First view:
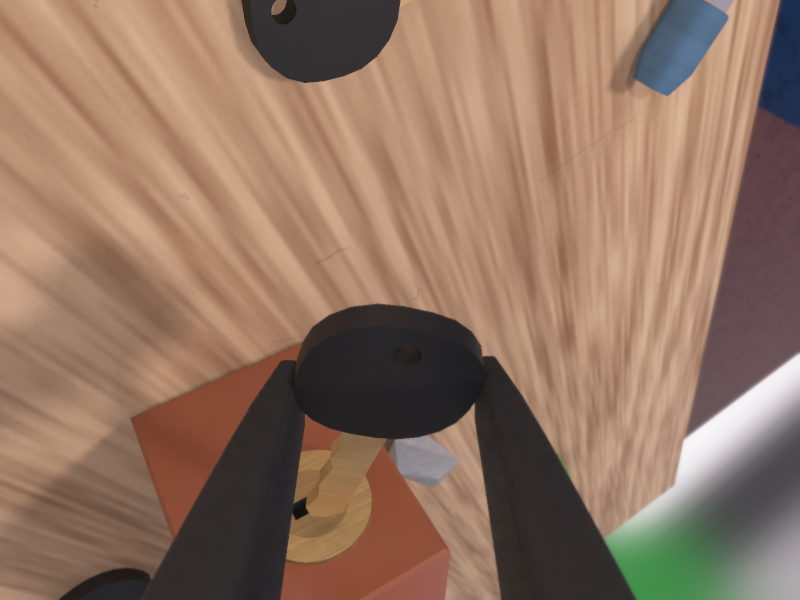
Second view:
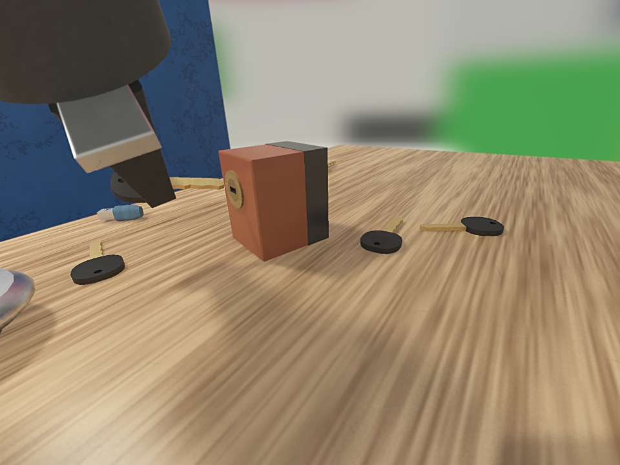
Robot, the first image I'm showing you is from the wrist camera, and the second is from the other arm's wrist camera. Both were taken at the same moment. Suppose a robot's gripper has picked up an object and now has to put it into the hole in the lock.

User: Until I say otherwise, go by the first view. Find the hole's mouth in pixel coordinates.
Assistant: [312, 502]

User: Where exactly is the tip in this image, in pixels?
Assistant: [317, 509]

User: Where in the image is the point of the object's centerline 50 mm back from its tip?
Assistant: [406, 344]

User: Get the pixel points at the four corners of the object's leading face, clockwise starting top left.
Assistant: [311, 501], [324, 503], [323, 517], [310, 515]

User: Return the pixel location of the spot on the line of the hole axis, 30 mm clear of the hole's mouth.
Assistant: [291, 418]

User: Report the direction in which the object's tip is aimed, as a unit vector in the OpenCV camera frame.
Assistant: [-0.32, 0.65, 0.69]

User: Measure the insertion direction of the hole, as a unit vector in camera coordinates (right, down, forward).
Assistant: [0.01, 0.67, 0.74]

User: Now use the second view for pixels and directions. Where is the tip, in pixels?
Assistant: [223, 185]

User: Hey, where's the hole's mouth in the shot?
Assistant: [233, 190]

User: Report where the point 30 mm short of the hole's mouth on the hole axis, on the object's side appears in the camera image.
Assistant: [180, 201]

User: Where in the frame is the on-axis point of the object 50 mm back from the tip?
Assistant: [123, 182]

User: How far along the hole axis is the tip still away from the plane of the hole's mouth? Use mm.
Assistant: 5.1 mm

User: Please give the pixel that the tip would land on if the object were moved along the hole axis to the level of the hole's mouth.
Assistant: [232, 183]

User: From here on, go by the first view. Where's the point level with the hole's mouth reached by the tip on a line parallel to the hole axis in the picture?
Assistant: [320, 521]

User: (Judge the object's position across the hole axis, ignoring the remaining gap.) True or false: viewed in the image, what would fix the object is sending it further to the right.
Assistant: False

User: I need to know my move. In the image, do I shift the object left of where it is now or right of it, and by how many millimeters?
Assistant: Left of it, 0.6 mm

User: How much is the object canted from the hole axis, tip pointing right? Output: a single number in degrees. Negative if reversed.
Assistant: -19

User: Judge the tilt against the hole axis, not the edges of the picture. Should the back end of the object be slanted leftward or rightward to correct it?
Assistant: It should be slanted leftward.

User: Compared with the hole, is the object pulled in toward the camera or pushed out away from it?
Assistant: Pulled in

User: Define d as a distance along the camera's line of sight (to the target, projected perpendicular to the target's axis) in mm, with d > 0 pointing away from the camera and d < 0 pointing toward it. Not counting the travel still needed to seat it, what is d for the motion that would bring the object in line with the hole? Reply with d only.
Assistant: 4.1

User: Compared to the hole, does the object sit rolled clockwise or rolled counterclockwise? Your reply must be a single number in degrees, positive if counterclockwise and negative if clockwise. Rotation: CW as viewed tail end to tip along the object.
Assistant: -29

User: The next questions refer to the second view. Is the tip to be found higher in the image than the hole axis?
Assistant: yes

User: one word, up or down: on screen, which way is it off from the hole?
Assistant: up
